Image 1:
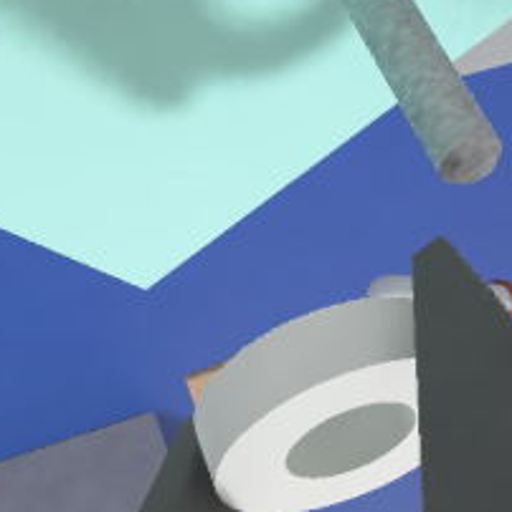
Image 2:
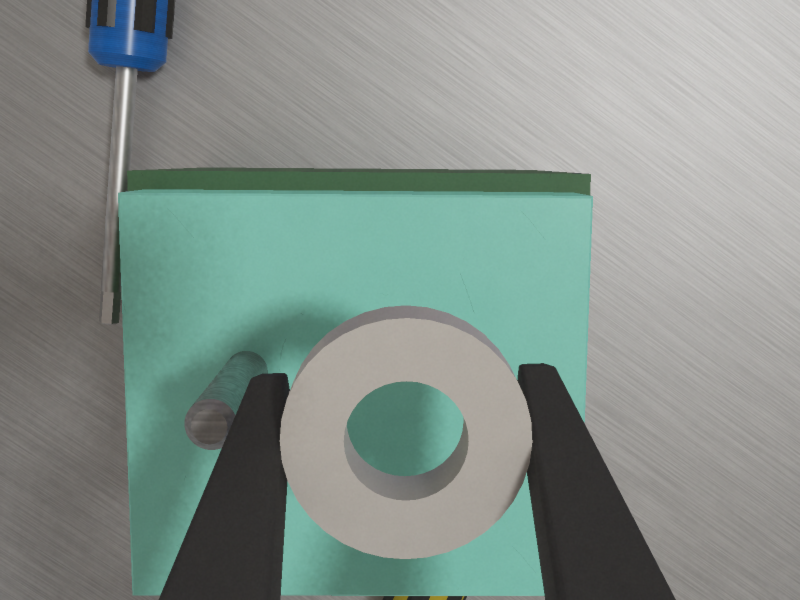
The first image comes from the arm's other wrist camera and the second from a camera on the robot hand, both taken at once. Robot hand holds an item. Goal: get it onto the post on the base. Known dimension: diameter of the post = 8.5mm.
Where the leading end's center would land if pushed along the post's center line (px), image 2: (404, 402)
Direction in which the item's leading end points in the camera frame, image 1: [-0.37, -0.77, 0.52]
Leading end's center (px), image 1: (326, 380)
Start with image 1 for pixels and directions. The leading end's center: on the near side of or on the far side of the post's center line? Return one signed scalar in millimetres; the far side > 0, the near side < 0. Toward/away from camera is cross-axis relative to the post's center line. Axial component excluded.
12.5
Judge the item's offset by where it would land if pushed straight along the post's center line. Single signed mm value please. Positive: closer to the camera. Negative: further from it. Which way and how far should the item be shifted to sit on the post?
12.5
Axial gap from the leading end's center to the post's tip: 10.5 mm
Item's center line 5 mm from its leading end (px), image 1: (339, 413)
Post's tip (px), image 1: (475, 168)
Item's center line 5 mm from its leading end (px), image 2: (405, 431)
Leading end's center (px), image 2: (405, 420)
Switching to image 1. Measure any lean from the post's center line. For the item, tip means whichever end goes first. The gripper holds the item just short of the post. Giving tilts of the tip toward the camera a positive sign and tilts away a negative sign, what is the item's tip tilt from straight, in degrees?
-2.3°
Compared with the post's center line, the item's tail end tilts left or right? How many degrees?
Left, 0.8 deg
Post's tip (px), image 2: (209, 426)
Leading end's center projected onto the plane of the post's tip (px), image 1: (296, 314)
